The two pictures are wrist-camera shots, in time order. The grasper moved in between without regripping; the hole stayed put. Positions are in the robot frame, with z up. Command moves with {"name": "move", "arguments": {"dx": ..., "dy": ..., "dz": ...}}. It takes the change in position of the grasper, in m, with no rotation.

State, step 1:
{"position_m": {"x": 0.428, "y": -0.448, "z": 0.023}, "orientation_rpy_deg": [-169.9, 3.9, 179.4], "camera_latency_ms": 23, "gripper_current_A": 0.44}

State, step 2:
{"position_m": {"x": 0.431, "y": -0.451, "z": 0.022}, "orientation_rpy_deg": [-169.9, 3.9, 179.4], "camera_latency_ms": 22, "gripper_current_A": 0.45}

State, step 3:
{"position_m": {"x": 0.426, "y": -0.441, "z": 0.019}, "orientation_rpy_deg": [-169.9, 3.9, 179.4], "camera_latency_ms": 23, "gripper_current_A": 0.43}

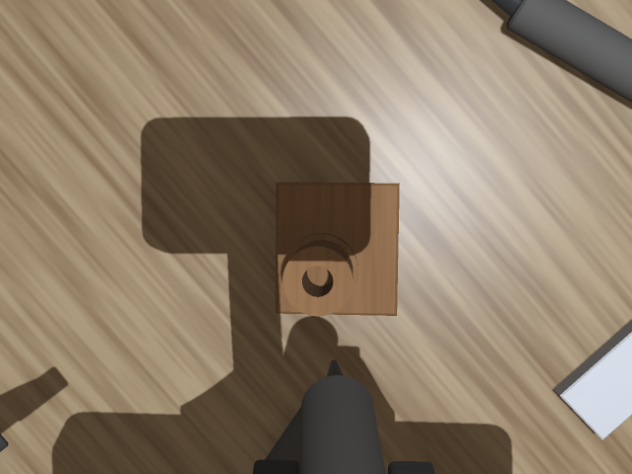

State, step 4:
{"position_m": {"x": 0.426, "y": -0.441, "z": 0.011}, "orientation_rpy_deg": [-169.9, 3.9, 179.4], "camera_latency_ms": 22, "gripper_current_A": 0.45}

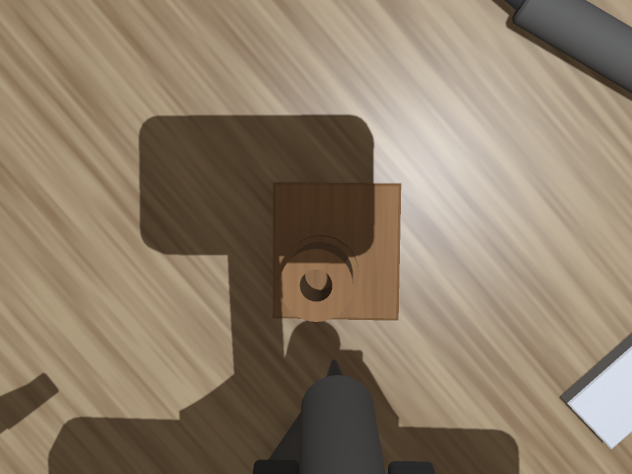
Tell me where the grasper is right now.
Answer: {"x": 0.426, "y": -0.441, "z": 0.011}
